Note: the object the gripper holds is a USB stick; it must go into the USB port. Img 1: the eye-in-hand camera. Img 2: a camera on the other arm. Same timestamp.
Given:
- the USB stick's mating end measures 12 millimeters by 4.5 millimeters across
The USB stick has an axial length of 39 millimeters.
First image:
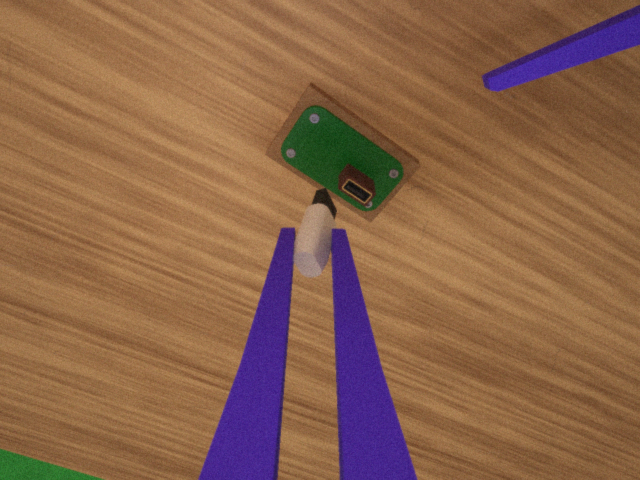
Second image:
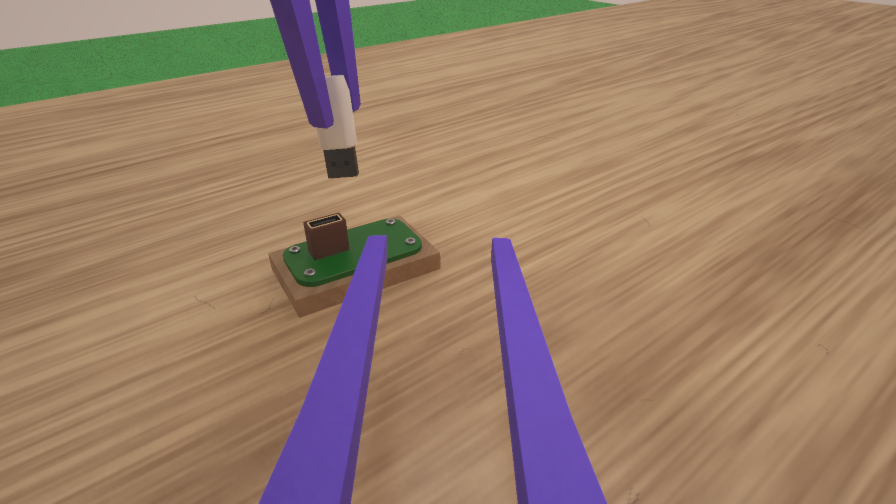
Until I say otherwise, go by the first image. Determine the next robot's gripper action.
Swing the USB stick's rear end 8° right and 9° towards the camera, pivoting on its tip. Twist it 32° counterclockwise, as seen from its rear end. Shift the USB stick 12.8 mm right and 2.8 mm away from the camera. Then slide it straight in.

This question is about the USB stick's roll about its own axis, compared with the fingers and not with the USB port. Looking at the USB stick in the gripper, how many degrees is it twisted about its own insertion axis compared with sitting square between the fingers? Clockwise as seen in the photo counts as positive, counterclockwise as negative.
-26°

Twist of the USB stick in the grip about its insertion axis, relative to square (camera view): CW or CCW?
CCW
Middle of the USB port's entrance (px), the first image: (357, 191)
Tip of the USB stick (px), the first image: (326, 200)
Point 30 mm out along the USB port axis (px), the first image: (359, 225)
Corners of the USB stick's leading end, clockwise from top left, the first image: (315, 190), (325, 187), (337, 210), (327, 213)
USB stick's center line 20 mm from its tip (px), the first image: (317, 231)
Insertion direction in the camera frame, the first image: [0.05, -0.53, 0.85]
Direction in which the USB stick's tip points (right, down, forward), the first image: [0.19, -0.64, 0.74]
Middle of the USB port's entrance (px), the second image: (324, 221)
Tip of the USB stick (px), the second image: (343, 176)
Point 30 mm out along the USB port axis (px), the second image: (314, 151)
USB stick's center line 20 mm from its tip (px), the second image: (335, 126)
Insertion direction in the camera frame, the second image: [0.00, 0.84, 0.55]
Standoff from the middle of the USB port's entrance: 14.8 mm
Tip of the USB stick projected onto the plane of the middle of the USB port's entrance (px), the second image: (347, 208)
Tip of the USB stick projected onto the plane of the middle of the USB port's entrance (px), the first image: (328, 185)

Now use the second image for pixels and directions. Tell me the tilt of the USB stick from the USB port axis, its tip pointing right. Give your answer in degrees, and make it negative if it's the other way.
2

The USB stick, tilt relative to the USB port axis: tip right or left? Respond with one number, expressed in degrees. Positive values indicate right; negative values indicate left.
2

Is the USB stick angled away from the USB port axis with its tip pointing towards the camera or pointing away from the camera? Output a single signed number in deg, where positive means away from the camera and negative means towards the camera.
-12

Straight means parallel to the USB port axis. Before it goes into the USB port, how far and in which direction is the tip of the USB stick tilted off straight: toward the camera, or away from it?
12° toward the camera
